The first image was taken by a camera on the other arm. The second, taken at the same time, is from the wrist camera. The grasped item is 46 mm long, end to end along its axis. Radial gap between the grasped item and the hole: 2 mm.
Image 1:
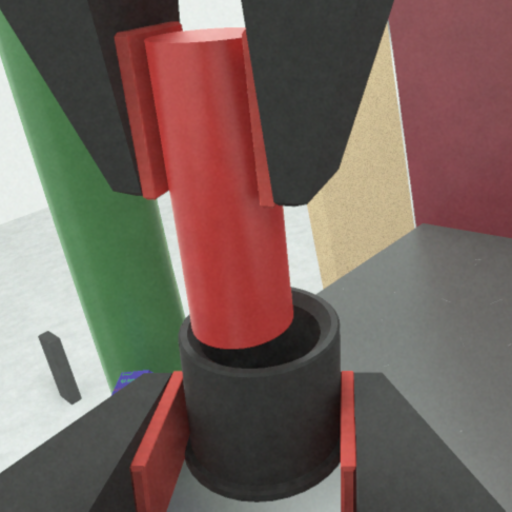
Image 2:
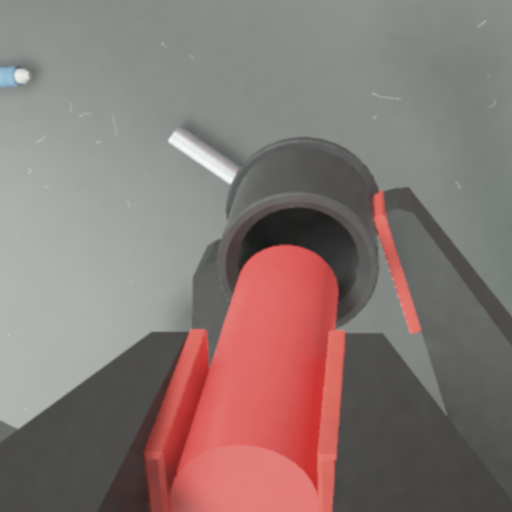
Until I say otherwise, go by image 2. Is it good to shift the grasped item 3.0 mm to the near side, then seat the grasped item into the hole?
No. Tilt the grasped item's tail end 2° right, pivoting on its tip. Then make that move, and slide it straight in.
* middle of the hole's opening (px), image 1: (260, 323)
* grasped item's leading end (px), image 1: (243, 318)
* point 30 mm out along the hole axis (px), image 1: (248, 154)
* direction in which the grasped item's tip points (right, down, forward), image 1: [0.06, 0.93, 0.36]
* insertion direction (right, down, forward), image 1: [0.01, 0.93, 0.36]
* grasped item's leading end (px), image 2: (287, 290)
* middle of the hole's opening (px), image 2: (298, 268)
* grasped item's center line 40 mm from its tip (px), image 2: (252, 469)
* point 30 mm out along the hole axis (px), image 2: (285, 378)
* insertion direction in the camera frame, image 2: [-0.01, -0.29, 0.96]
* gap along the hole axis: 2.5 mm
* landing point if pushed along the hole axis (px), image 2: (288, 283)
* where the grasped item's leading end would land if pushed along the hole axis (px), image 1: (244, 331)
